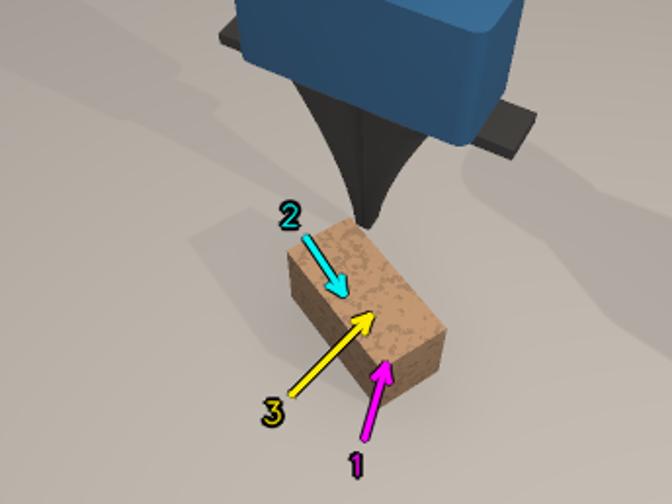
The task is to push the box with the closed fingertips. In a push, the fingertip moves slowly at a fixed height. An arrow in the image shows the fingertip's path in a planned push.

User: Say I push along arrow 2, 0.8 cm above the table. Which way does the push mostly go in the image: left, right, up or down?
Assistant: down

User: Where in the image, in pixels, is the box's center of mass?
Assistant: (363, 311)

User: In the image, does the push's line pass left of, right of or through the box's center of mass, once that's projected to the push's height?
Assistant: Through it

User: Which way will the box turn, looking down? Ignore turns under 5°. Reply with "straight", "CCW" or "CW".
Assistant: straight
